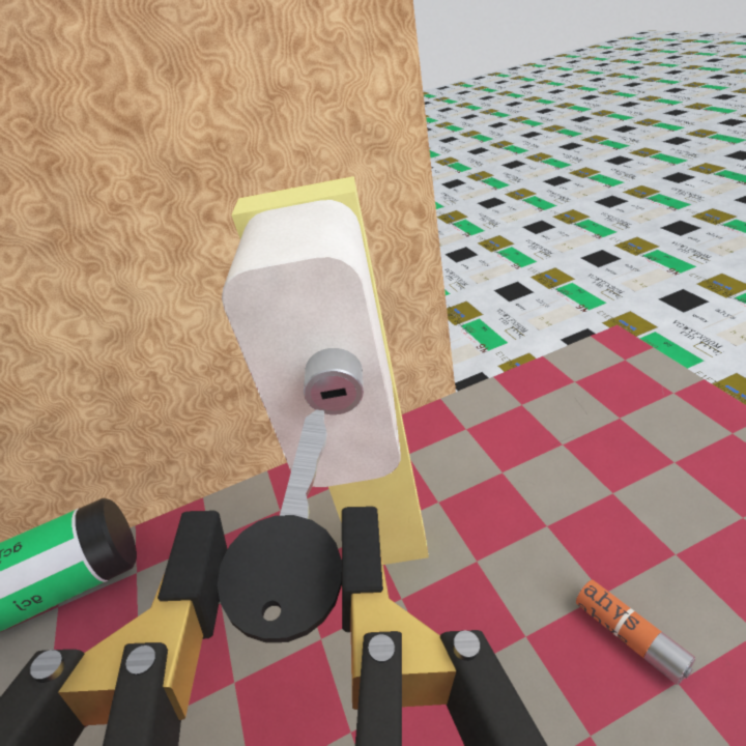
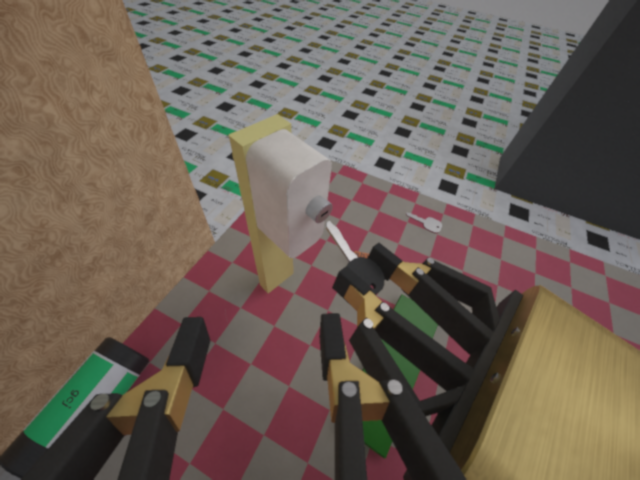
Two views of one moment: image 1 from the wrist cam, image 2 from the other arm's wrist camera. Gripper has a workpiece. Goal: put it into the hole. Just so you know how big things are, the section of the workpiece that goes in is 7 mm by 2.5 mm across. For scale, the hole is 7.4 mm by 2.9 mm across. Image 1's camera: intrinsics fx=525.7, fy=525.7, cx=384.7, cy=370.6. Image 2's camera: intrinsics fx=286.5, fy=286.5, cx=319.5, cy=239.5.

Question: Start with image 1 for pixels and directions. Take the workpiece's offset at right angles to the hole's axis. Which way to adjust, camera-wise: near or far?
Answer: Near.
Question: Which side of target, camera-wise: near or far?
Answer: Far.
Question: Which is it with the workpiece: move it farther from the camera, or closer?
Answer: Move it closer to the camera, 1.2 mm.
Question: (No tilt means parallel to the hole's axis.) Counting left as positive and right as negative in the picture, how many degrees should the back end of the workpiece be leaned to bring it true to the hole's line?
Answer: -9.3°
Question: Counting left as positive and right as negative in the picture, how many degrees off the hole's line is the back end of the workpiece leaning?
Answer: 9.3°
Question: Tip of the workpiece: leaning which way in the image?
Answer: Right
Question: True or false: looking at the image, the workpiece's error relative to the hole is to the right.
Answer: False
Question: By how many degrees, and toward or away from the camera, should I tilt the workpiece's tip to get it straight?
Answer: 12.4 degrees, away from the camera.
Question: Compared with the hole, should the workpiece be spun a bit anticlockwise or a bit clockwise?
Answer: anticlockwise
